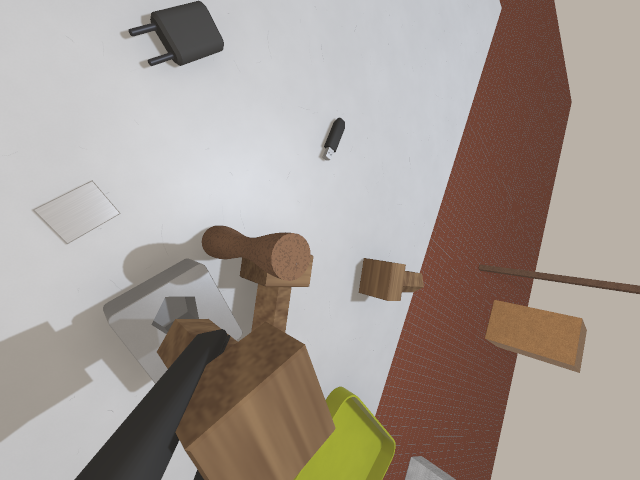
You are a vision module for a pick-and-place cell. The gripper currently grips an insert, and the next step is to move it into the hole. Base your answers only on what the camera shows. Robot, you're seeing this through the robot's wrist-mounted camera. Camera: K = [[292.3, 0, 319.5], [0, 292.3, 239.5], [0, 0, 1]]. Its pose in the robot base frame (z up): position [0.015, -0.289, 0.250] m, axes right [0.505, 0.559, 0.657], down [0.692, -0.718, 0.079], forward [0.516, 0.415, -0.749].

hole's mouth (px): [177, 315]
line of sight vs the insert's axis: 29°
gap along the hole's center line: 39 mm
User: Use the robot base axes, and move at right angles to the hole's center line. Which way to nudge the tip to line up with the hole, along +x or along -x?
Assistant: +x
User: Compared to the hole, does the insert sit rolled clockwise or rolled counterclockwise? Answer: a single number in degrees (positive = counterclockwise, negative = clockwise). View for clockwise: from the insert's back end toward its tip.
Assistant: -4
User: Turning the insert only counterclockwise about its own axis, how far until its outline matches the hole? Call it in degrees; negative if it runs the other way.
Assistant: +4
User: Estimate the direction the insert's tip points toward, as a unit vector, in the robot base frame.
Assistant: [-0.02, 0.01, -1.00]
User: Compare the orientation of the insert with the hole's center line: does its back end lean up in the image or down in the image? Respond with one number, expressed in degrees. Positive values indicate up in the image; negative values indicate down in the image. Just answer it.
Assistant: -1
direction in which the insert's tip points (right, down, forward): [-0.67, -0.10, 0.74]
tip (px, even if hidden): [186, 340]
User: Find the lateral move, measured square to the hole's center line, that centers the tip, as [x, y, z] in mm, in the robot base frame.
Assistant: [1.8, 6.1, 0.0]
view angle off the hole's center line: 23°
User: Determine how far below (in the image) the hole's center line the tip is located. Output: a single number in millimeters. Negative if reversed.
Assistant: +3
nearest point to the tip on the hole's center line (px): [196, 333]
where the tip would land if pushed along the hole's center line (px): [169, 321]
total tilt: 1°
